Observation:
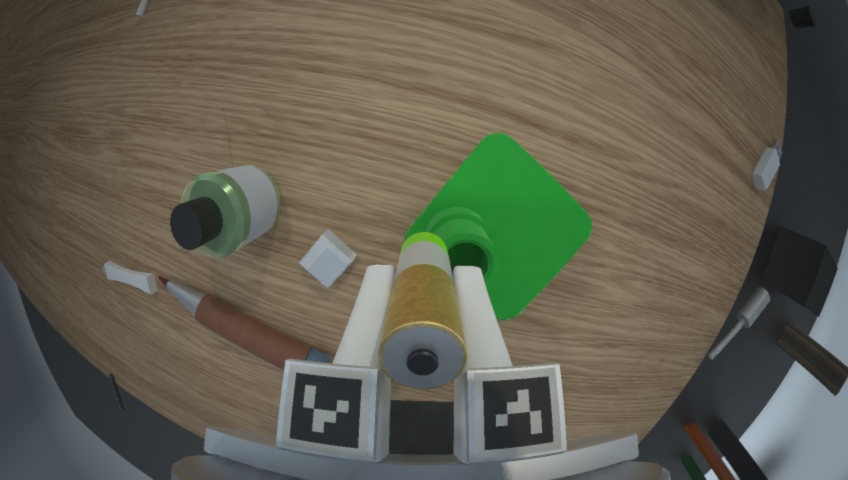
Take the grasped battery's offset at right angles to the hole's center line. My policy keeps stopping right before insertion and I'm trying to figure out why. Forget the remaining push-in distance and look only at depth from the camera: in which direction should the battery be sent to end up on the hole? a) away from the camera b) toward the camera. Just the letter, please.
a
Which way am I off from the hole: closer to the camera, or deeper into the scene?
Closer to the camera.
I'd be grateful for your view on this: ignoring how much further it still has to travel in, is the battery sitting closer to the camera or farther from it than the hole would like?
closer
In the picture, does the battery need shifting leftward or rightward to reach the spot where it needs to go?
It needs shifting rightward.
